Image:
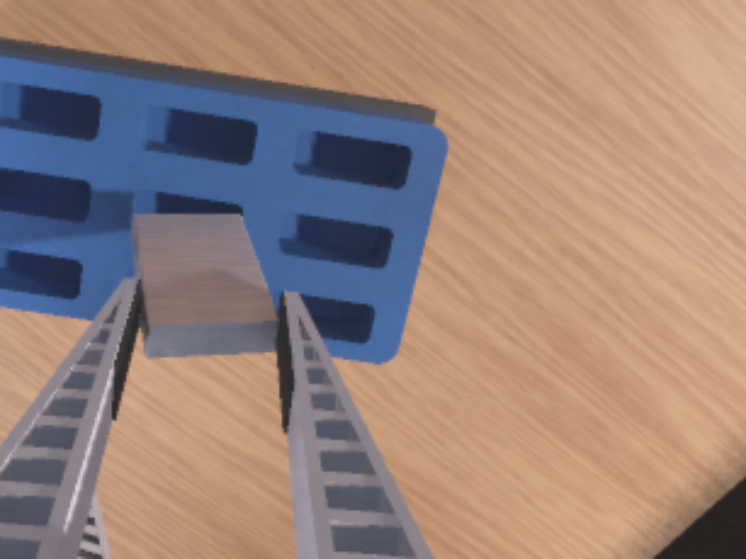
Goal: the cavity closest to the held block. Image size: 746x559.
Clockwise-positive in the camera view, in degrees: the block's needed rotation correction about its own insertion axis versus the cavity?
4.5°
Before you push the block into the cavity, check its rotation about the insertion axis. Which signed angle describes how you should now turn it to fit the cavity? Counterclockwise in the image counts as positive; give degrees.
-4.5°
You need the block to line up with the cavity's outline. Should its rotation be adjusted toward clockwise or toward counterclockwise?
It should be adjusted toward clockwise.
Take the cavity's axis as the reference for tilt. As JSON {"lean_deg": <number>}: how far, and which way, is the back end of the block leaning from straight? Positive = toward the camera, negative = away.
{"lean_deg": -15.4}
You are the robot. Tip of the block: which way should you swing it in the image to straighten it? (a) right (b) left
a
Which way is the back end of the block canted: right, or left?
It's canted right.
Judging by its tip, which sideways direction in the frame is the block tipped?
Left
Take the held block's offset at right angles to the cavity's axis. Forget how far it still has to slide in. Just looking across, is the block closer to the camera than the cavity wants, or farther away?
closer
